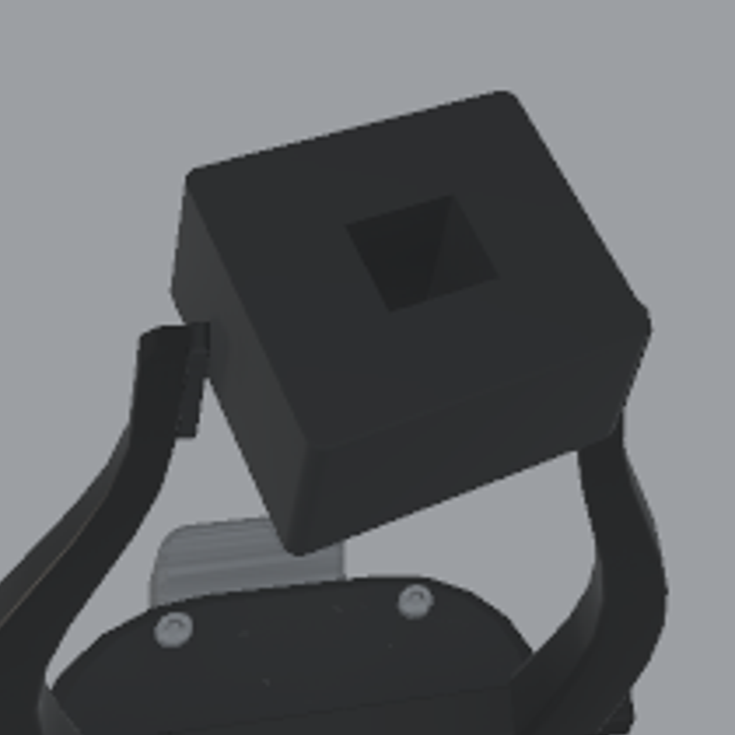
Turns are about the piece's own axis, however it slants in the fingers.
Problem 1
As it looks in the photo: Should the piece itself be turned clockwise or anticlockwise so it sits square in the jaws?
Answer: Clockwise
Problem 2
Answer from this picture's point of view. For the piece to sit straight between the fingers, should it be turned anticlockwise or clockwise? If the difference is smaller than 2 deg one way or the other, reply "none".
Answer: Clockwise
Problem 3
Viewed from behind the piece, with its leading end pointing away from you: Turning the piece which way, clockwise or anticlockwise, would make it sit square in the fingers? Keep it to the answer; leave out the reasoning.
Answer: Anticlockwise
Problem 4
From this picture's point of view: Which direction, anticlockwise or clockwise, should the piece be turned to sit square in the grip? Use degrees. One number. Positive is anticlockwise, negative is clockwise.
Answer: -18
